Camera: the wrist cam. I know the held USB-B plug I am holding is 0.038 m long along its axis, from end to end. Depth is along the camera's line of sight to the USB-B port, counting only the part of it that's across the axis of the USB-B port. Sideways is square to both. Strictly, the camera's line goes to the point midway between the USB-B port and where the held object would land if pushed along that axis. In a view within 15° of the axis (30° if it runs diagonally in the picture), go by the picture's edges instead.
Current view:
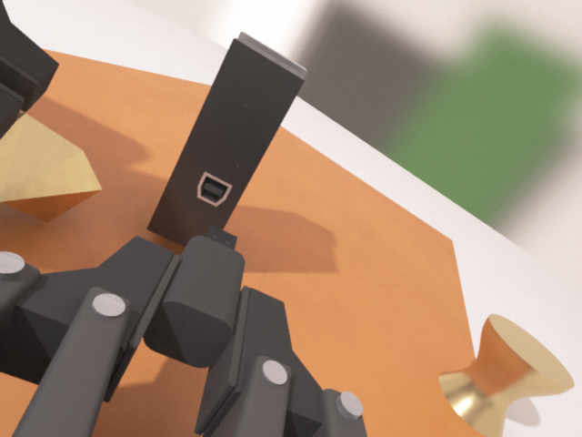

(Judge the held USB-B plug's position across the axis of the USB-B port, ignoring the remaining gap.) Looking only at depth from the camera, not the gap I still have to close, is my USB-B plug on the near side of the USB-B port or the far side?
It's on the far side.
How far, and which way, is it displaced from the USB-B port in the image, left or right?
7 mm right
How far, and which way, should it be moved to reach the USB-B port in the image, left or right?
7 mm left
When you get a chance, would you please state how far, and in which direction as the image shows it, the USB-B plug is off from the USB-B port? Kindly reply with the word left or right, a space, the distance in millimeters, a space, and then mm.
right 7 mm
